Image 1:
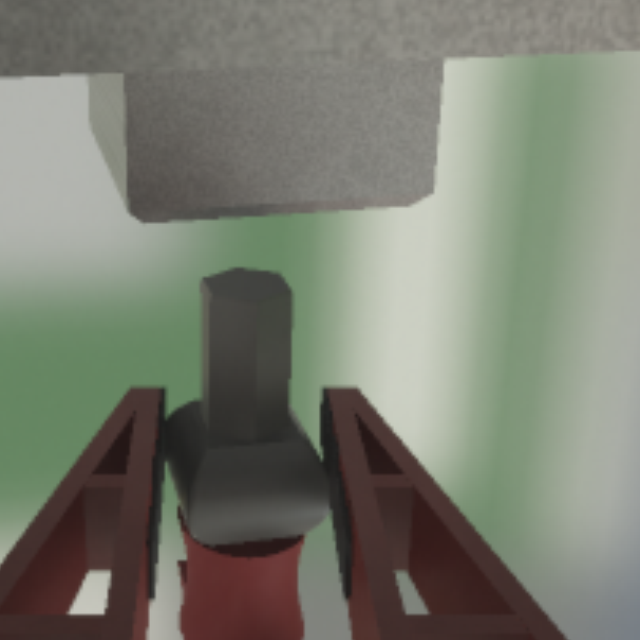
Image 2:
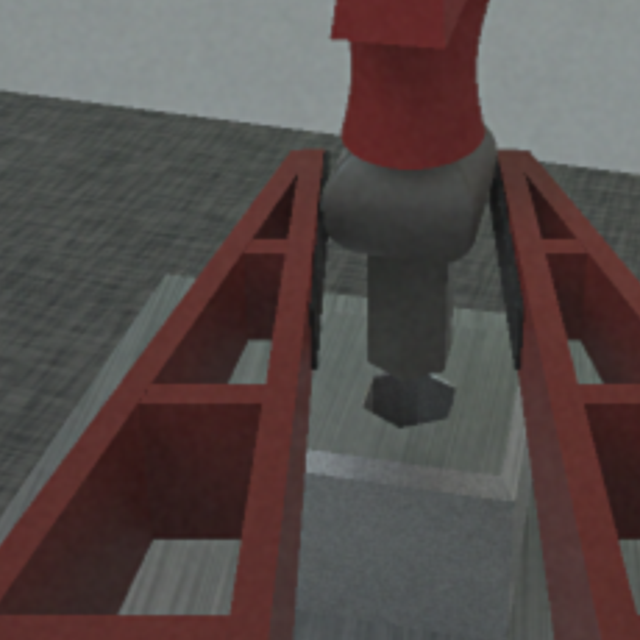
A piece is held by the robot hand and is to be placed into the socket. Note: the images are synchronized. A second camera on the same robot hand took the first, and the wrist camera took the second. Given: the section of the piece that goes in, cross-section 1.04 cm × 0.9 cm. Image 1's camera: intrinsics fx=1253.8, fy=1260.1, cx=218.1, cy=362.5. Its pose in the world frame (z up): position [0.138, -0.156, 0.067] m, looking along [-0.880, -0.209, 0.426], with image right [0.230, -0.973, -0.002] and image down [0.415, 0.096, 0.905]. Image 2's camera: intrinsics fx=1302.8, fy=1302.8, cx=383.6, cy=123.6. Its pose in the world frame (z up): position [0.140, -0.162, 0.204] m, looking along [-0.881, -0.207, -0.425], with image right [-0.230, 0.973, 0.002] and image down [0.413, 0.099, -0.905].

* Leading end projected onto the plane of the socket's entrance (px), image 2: (408, 424)
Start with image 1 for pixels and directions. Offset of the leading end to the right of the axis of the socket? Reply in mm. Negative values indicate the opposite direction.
0
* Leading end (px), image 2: (409, 355)
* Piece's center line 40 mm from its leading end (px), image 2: (414, 29)
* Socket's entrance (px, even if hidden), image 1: (244, 179)
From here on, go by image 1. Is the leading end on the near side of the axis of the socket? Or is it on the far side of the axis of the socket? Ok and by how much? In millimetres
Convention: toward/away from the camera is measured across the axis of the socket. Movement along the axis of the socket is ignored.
Near side, 5 mm
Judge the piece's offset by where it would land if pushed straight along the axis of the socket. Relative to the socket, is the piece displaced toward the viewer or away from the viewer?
Toward the viewer
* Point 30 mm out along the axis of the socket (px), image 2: (412, 177)
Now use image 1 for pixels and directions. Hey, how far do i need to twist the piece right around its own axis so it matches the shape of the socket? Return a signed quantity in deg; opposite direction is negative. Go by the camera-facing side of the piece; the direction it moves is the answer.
0
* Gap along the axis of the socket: 10 mm
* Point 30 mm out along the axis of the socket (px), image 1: (242, 428)
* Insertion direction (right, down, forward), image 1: [0.00, -0.90, -0.43]
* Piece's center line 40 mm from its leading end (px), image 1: (241, 595)
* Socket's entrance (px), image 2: (409, 396)
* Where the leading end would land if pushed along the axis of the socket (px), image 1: (247, 194)
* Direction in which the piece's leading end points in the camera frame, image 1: [0.00, -0.90, -0.43]
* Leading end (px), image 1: (246, 283)
